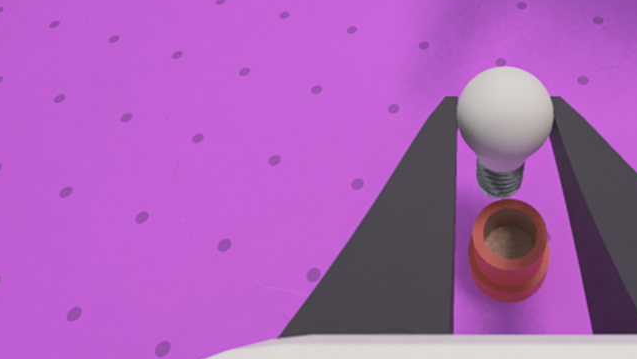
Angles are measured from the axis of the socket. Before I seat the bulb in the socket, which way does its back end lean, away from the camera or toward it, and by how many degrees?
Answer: Away from the camera, by 7.2 degrees.
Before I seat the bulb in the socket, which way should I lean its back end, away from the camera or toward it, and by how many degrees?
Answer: Toward the camera, by 7.2 degrees.
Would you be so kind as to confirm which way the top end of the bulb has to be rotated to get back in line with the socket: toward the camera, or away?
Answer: Toward
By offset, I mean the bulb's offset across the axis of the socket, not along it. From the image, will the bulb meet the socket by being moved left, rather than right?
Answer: No
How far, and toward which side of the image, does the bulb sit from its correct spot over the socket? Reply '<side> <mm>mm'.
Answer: left 3.6mm
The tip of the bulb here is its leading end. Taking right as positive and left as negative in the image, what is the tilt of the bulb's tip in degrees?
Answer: -2.3°
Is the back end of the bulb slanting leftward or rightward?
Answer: It slants rightward.
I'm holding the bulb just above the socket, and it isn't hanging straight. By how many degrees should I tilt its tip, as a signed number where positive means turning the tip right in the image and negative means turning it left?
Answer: 2.3°
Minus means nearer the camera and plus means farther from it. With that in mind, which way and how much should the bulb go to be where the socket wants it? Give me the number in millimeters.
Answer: -14.6 mm
